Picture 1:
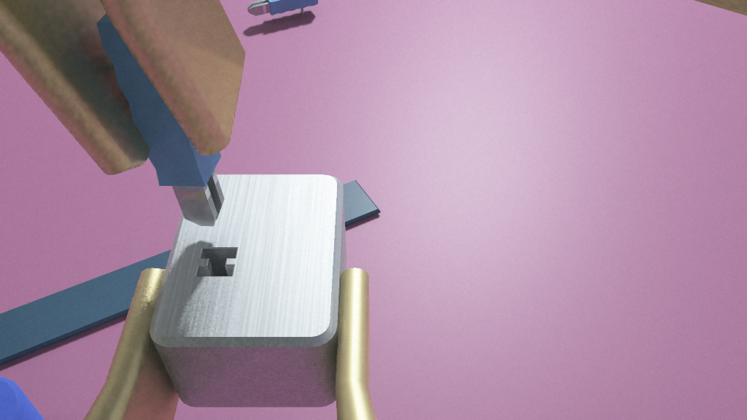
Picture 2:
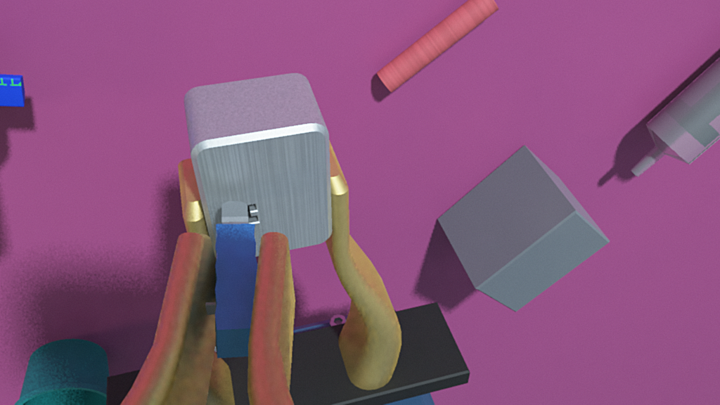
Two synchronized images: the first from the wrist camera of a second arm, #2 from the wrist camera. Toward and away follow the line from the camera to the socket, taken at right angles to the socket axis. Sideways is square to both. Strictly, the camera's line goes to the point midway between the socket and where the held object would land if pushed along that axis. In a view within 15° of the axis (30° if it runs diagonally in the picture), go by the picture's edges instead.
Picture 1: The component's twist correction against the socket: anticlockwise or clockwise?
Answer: The twist correction is anticlockwise.
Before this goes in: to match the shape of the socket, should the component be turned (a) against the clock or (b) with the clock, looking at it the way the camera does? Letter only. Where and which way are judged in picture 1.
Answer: a
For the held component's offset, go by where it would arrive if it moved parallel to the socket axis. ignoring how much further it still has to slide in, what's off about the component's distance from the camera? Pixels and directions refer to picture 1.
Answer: it's too far
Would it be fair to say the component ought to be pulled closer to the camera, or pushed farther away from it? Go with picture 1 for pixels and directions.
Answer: pulled
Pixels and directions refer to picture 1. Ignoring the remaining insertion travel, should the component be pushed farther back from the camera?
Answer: No.
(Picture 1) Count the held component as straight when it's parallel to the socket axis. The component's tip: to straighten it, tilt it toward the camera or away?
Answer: Away, by 7°.
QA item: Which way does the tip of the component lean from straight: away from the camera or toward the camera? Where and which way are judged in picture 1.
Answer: The tip leans 7° toward the camera.
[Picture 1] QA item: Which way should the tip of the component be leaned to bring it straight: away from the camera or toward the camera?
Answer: The tip should be leaned 7° away from the camera.
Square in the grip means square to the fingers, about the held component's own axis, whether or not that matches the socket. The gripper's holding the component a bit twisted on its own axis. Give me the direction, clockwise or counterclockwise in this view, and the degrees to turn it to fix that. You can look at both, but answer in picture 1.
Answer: Counterclockwise, 7°
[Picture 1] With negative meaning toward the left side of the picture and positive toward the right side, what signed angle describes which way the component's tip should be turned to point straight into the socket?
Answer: -3°
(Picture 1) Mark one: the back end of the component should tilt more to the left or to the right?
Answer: right
